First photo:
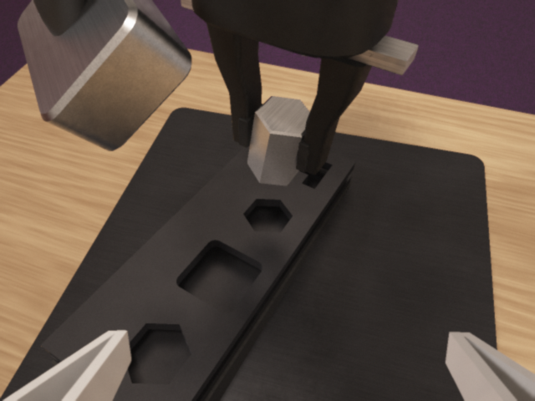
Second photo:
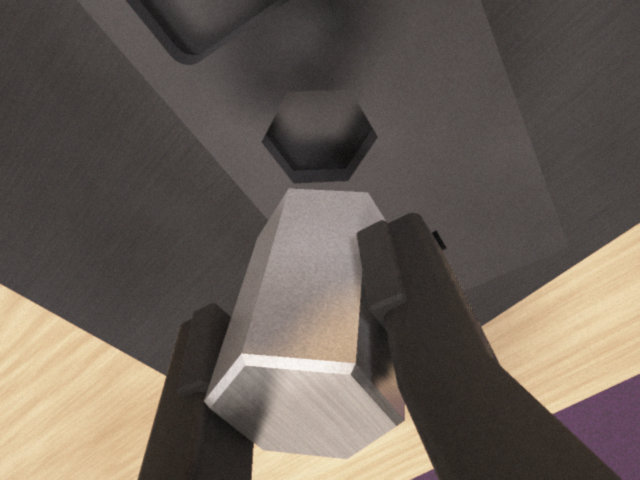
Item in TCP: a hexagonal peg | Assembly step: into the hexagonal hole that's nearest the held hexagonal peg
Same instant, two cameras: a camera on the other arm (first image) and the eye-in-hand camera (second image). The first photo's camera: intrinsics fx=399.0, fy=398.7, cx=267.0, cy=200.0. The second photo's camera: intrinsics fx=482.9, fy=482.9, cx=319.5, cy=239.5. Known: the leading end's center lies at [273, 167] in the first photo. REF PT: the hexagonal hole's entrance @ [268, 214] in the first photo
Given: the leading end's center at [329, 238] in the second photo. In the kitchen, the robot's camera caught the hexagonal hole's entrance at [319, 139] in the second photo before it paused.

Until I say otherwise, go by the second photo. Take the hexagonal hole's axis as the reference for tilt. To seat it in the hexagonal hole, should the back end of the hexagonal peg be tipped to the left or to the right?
right

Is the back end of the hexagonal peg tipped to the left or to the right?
left

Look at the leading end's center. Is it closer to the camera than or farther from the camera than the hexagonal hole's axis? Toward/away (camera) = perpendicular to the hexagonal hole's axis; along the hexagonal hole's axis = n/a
Farther

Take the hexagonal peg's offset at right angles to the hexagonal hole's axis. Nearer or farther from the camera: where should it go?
nearer

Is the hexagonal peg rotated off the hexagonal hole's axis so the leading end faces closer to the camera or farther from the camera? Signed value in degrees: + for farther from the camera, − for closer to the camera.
-1

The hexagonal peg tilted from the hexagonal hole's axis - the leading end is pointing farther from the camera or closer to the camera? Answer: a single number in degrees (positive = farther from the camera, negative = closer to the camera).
-1

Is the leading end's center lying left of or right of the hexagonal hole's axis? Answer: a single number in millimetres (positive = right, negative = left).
0

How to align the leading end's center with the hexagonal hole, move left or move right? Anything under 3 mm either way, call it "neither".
neither
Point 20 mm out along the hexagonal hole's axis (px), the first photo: [269, 192]
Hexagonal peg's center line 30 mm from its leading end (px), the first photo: [283, 127]
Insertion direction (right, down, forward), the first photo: [-0.04, 0.68, 0.73]
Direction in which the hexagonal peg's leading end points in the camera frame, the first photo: [-0.14, 0.57, 0.81]
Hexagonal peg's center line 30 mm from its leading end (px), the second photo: [309, 365]
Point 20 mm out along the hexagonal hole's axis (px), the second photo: [324, 181]
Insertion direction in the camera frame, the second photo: [-0.05, -0.64, 0.77]
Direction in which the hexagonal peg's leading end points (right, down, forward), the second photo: [0.12, -0.65, 0.75]
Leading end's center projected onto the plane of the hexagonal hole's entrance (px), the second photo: [319, 144]
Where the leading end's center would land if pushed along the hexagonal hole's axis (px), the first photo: [270, 214]
